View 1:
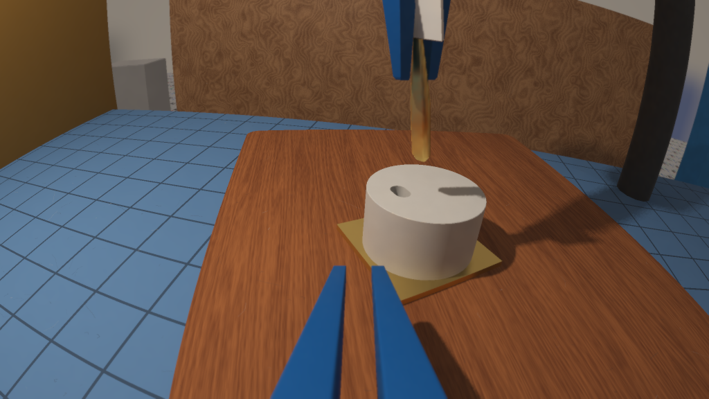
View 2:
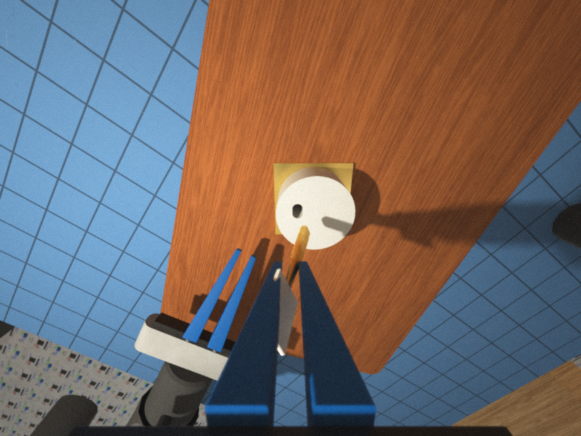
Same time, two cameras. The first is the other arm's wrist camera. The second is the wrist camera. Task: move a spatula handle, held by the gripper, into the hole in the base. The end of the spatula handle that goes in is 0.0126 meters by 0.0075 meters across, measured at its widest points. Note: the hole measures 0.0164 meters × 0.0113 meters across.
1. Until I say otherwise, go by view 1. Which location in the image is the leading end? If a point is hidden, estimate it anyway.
(421, 159)
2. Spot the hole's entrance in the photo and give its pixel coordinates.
(400, 191)
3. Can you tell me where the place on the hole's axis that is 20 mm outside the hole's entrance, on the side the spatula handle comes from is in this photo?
(403, 164)
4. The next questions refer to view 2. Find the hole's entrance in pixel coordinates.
(297, 211)
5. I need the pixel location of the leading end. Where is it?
(305, 228)
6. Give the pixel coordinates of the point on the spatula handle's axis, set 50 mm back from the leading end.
(295, 260)
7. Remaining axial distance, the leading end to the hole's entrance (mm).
26 mm
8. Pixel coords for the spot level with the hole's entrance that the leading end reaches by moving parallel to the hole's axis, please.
(304, 218)
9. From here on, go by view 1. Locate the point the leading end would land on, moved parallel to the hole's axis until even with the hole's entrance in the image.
(416, 194)
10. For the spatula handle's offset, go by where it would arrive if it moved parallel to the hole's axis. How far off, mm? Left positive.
-11 mm
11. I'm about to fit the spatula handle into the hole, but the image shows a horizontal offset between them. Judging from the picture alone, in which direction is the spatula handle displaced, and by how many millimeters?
Right, 11 mm.
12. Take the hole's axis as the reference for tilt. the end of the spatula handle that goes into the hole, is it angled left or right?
right
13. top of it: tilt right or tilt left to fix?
right
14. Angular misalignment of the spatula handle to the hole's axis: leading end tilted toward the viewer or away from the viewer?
Away
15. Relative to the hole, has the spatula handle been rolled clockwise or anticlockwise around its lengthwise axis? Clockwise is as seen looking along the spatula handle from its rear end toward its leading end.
Anticlockwise
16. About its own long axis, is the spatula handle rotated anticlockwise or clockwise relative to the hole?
Anticlockwise
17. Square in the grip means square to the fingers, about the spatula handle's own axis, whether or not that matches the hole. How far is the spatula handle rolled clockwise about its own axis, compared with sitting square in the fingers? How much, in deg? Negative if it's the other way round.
-24
